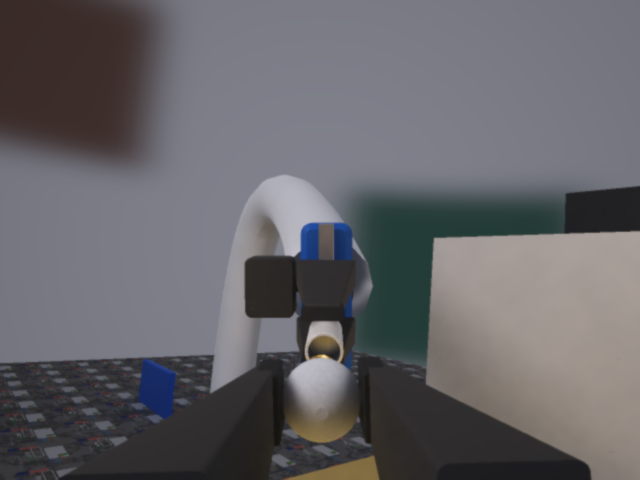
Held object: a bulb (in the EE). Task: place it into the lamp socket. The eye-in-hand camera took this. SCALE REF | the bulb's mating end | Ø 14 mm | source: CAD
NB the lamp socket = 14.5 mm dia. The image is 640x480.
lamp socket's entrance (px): (324, 351)
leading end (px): (320, 372)
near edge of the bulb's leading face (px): (322, 354)
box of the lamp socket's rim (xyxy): [307, 335, 340, 368]
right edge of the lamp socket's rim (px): (340, 353)
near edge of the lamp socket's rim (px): (325, 335)
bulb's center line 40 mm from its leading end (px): (321, 411)
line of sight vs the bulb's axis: 16°
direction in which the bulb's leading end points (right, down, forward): [-0.01, 0.01, 1.00]
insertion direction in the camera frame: [0.03, -0.05, 1.00]
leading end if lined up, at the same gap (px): (322, 371)
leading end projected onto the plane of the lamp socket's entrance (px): (322, 353)
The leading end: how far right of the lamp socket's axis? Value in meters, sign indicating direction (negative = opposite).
-0.001
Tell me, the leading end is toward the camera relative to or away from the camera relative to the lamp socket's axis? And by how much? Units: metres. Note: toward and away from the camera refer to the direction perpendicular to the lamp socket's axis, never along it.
away, 0.001 m
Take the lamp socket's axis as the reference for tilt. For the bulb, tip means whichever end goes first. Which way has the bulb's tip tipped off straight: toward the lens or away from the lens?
Away from the lens, by 4°.
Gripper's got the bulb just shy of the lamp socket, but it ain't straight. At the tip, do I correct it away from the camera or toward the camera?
Toward
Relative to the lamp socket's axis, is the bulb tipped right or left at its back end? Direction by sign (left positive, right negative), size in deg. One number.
-2
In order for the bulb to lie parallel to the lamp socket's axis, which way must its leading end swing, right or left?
right
